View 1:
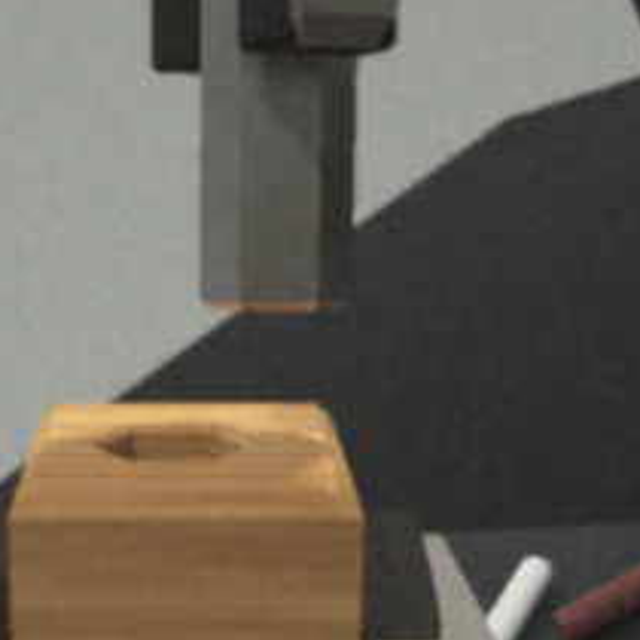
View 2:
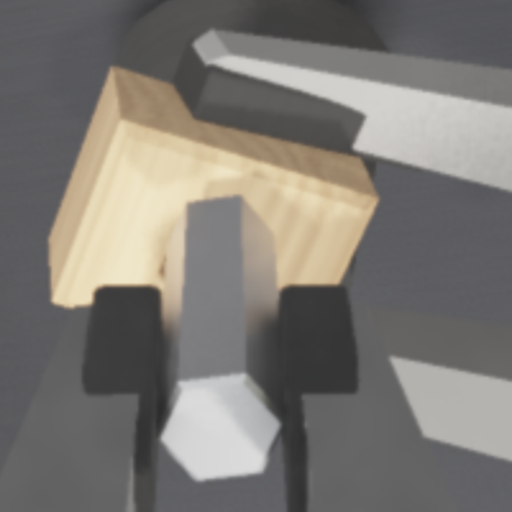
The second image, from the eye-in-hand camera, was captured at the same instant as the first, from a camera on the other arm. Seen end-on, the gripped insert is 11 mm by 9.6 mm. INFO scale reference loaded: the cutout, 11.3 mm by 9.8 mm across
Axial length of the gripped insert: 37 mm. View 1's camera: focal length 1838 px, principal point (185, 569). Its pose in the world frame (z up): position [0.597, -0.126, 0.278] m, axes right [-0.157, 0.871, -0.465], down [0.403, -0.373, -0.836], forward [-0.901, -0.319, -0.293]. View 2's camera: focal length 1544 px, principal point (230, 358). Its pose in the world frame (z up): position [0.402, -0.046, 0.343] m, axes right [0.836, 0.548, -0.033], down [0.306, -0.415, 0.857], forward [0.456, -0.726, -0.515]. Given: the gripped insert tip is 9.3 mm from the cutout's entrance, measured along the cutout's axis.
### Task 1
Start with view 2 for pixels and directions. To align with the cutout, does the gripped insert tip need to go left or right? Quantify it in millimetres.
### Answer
Left, 1.7 mm
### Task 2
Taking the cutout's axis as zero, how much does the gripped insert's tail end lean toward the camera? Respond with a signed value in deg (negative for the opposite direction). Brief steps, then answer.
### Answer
Leading end at (220, 238)
30 mm back along its center line: (220, 389)
If it were straight, that would be at (261, 403)
The difference has a component of 21.8 px toward the camera
At about 9.63 px/mm, that's 21.8 / 9.63 = 2.3 mm
Its tail end leans asin(2.3 / 30) = 4° that way, so its leading end points away from the camera
Answer: 4
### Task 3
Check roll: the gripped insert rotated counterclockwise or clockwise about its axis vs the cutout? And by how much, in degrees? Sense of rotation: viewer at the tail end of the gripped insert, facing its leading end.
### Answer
Clockwise, 1°
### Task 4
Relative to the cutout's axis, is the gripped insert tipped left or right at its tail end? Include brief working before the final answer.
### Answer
Leading end at (220, 238)
30 mm back along its center line: (220, 389)
If it were straight, that would be at (261, 403)
The difference has a component of 36.6 px left
At about 11.73 px/mm, that's 36.6 / 11.73 = 3.1 mm
Its tail end leans asin(3.1 / 30) = 6° that way, so its leading end points right
Answer: Left
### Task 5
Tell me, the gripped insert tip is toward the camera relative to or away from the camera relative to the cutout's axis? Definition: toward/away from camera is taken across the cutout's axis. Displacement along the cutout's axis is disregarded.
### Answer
Toward
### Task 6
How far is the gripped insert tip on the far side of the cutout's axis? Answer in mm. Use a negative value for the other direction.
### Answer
-7.9
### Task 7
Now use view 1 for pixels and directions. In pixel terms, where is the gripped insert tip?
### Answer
(275, 308)
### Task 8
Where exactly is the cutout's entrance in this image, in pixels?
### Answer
(171, 443)
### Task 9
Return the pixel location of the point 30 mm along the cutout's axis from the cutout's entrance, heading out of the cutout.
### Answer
(169, 7)
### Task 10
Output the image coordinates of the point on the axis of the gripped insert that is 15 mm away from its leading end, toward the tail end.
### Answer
(278, 93)
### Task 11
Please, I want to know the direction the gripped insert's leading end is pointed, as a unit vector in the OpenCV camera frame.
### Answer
[-0.01, 0.98, 0.18]
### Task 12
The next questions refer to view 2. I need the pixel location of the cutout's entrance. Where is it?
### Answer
(209, 263)
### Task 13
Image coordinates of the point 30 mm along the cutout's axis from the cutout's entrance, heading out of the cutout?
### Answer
(245, 419)
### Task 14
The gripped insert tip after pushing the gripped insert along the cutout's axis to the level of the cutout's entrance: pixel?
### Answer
(210, 197)
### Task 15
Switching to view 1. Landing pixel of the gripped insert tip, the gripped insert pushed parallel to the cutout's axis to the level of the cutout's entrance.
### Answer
(273, 434)
